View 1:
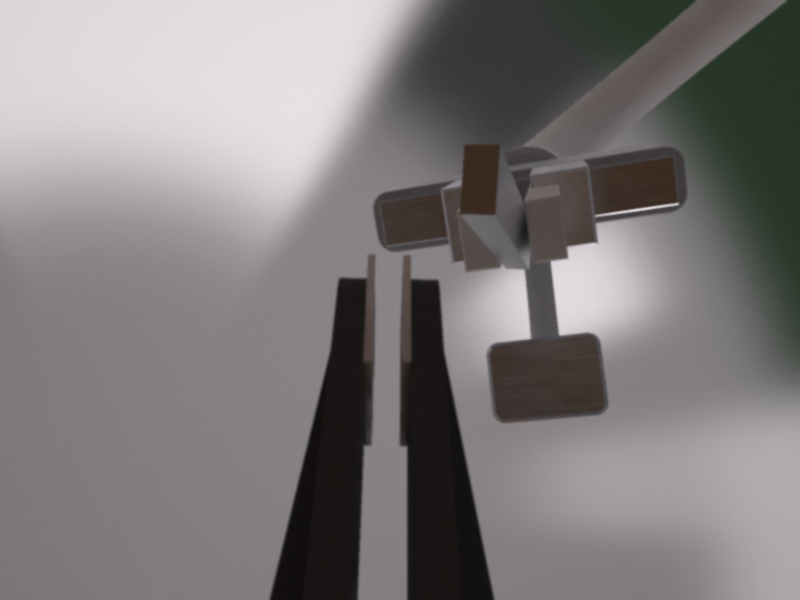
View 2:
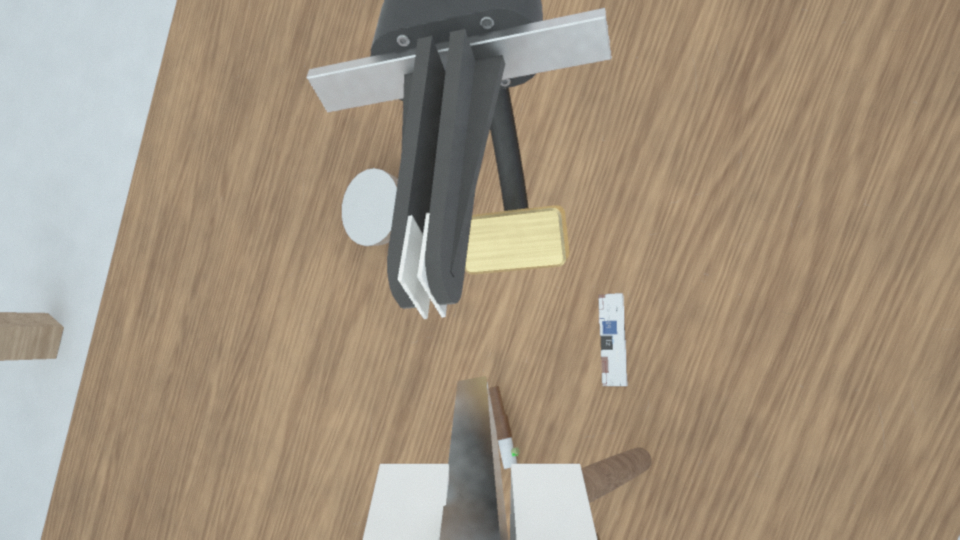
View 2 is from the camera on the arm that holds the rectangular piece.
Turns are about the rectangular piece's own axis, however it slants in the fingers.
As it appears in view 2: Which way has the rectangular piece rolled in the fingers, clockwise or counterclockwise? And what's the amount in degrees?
10 degrees counterclockwise
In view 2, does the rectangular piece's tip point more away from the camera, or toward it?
away
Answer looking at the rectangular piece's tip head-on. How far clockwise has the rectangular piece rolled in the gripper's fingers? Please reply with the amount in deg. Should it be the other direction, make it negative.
+10
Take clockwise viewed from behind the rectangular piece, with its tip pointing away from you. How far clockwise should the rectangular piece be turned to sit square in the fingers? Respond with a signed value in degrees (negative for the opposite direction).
+10
